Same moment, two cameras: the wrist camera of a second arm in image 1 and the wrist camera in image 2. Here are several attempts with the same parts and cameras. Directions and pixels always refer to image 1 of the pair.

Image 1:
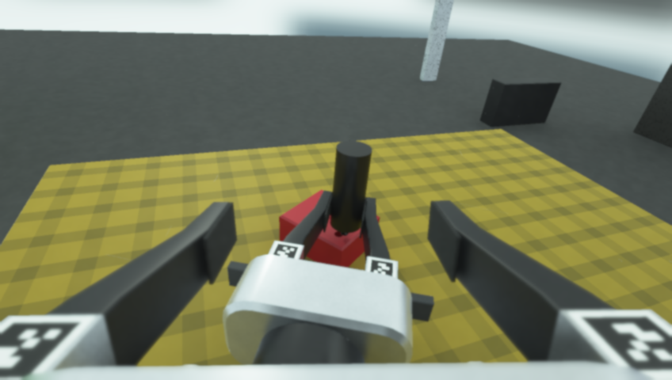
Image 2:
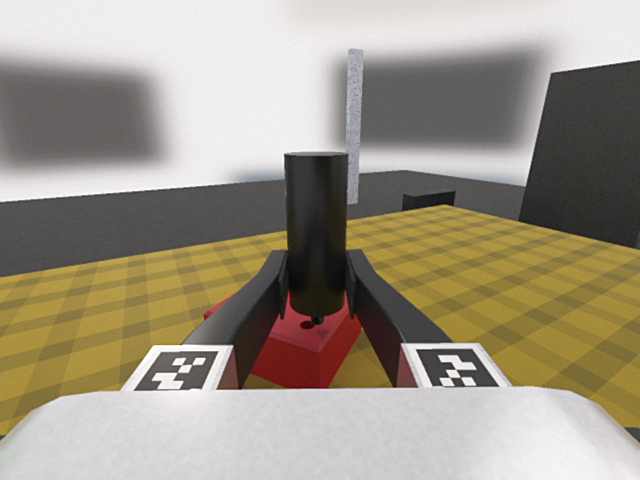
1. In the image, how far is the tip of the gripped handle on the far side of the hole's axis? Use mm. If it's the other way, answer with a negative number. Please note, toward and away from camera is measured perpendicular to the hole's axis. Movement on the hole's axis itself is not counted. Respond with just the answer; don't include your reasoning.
-2.1
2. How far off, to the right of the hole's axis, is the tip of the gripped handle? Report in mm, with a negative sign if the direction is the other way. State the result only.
4.3
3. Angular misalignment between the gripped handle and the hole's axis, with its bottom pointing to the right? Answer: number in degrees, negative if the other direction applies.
0
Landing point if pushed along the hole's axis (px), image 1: (344, 236)
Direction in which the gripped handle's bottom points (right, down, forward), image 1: [-0.08, 0.84, 0.53]

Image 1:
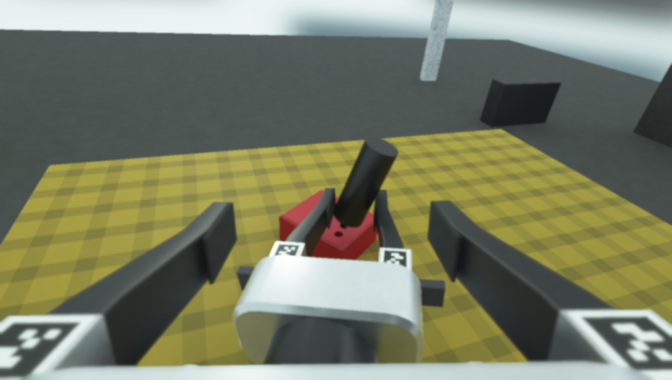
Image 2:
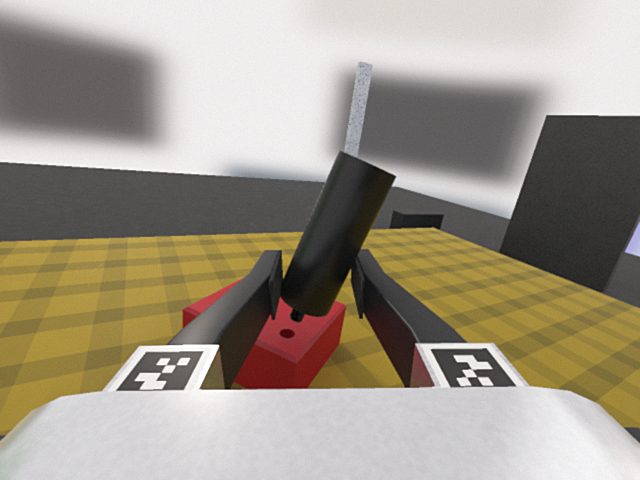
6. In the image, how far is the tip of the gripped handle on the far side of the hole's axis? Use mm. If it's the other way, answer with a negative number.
-1.0
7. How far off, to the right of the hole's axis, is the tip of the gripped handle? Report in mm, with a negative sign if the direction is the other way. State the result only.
2.8
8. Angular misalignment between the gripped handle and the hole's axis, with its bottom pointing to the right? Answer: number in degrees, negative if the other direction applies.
-16
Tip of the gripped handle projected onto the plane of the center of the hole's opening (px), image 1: (342, 235)
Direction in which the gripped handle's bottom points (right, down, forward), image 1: [-0.34, 0.78, 0.52]

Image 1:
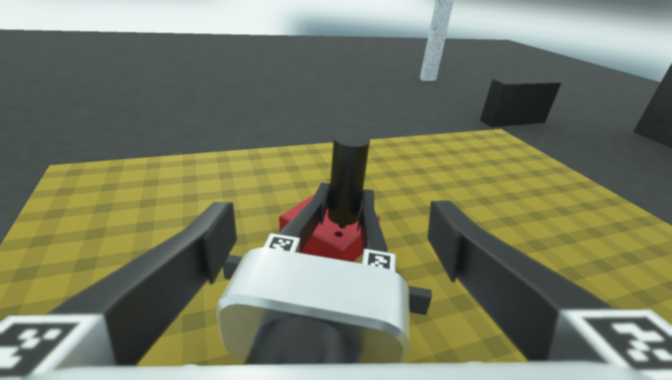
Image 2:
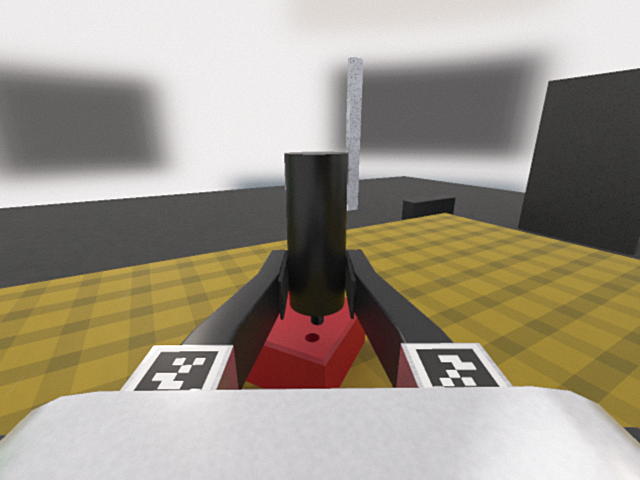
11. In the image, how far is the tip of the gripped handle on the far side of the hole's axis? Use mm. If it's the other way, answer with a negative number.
-2.6
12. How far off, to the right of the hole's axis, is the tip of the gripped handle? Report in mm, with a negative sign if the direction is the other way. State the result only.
2.1
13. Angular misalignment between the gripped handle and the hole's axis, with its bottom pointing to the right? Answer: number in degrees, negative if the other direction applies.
0
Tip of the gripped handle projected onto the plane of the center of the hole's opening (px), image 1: (341, 236)
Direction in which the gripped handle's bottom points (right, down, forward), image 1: [-0.08, 0.84, 0.53]

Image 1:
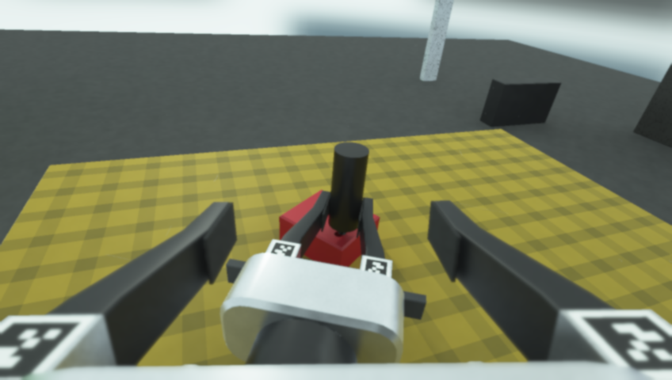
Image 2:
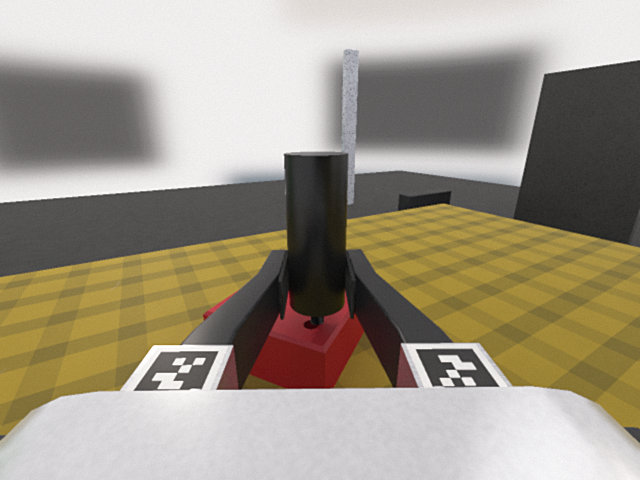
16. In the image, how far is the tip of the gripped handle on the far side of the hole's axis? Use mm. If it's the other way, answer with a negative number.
1.7
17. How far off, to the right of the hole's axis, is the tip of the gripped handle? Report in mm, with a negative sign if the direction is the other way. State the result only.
2.8
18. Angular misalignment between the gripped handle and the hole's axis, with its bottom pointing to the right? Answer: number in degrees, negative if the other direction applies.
0
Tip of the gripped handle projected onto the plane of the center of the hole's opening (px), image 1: (342, 233)
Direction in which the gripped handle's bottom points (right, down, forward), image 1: [-0.08, 0.84, 0.53]
